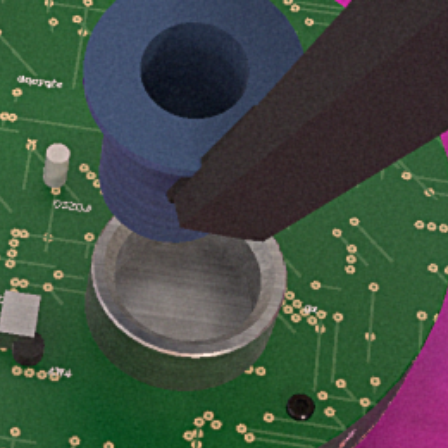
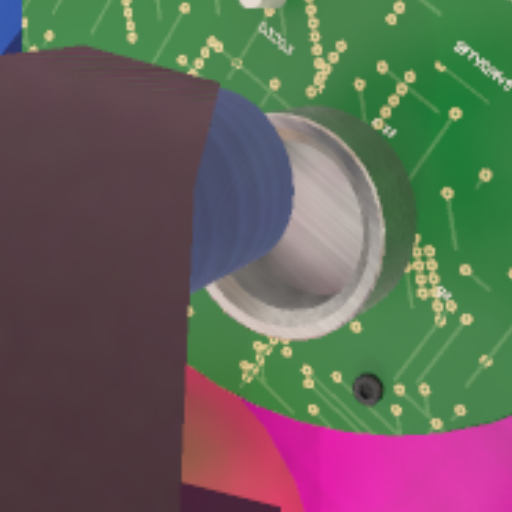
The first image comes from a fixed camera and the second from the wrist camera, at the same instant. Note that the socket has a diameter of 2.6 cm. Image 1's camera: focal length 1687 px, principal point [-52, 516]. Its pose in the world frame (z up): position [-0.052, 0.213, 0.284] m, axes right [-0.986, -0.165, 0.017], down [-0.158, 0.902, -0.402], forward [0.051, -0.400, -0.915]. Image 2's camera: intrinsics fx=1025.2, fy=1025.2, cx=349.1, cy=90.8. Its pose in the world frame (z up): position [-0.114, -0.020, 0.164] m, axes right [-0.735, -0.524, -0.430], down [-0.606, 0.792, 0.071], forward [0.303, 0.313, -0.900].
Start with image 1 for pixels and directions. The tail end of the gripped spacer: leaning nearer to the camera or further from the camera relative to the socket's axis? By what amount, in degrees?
Nearer, 8°
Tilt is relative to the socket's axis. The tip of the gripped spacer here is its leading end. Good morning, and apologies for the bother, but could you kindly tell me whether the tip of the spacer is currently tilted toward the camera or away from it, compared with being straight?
Away
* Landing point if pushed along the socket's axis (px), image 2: [275, 161]
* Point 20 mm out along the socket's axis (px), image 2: [202, 256]
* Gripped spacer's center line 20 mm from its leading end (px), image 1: [184, 115]
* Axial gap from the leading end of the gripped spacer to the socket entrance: 15.5 mm
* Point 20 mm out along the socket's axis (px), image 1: [207, 204]
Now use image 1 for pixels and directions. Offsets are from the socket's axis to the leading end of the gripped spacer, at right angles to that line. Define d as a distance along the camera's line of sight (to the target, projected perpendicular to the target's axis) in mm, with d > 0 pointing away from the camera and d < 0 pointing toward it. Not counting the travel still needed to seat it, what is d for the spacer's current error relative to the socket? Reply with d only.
7.2
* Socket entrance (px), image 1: [189, 270]
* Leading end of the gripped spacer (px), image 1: [171, 175]
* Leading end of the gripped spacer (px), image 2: [218, 176]
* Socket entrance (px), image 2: [278, 227]
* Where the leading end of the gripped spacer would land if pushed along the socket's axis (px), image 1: [159, 227]
